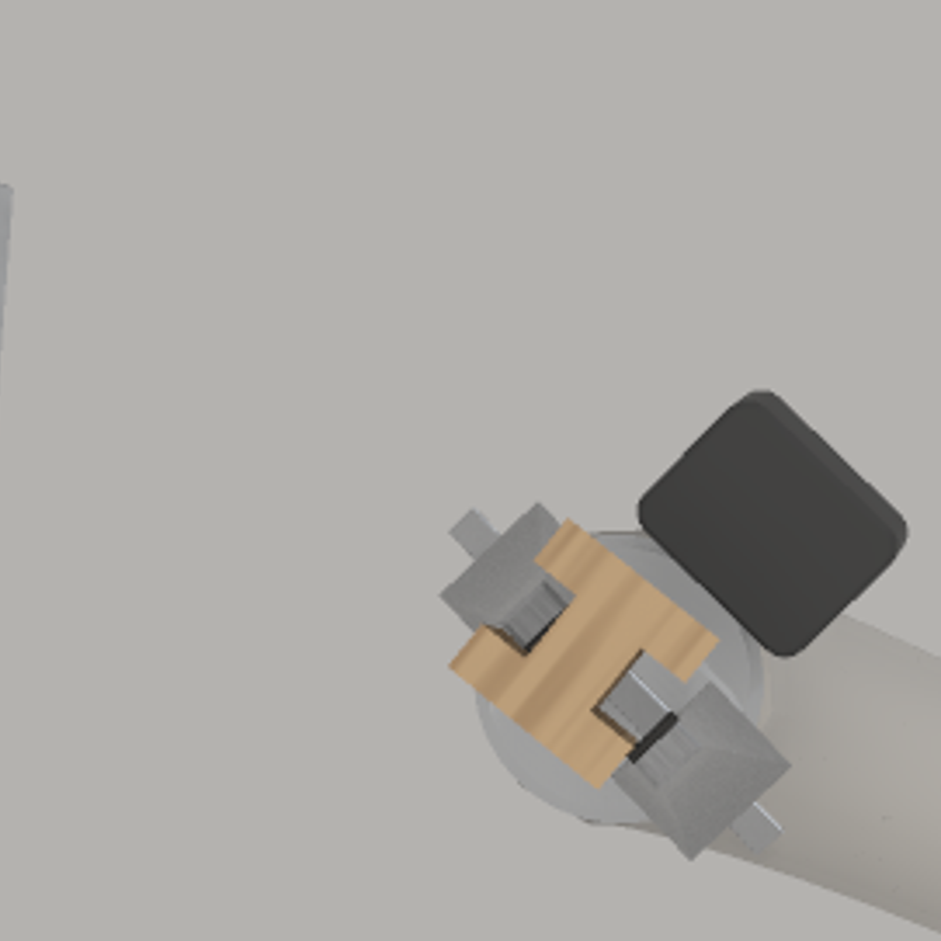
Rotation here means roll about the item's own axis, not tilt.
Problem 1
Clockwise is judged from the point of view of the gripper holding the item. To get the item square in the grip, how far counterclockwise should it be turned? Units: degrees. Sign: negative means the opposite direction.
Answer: 7
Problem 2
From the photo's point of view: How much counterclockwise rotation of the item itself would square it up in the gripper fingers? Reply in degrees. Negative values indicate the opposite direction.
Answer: -7
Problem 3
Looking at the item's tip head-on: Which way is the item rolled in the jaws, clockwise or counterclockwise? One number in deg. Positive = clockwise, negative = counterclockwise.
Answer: -7
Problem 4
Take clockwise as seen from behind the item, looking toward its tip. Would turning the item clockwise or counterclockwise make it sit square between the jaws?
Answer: counterclockwise
